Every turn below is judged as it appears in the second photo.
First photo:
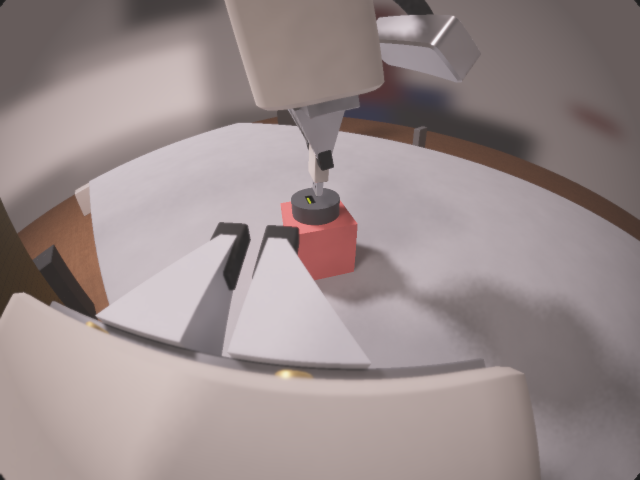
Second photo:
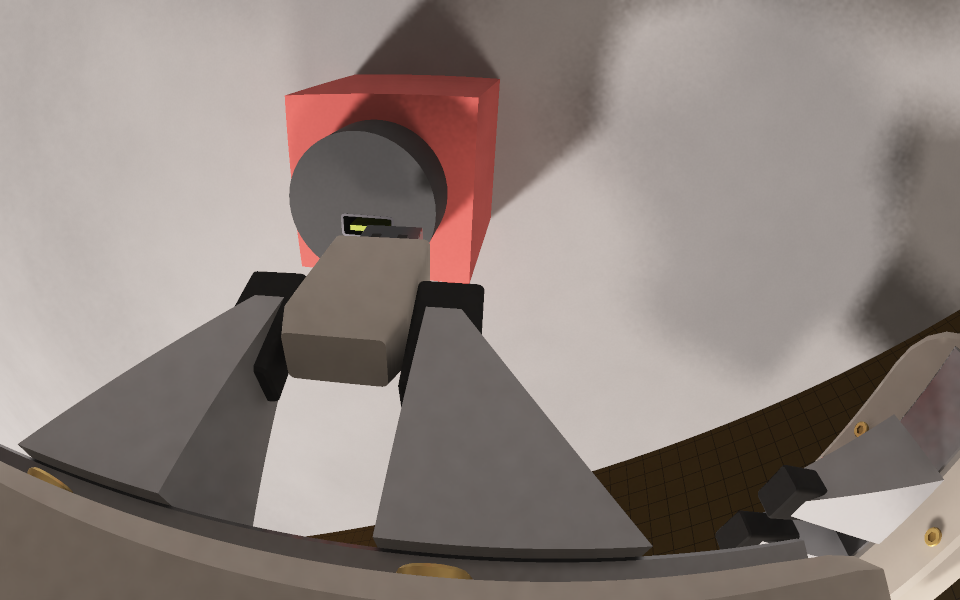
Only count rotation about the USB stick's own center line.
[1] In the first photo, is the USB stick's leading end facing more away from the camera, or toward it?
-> Away
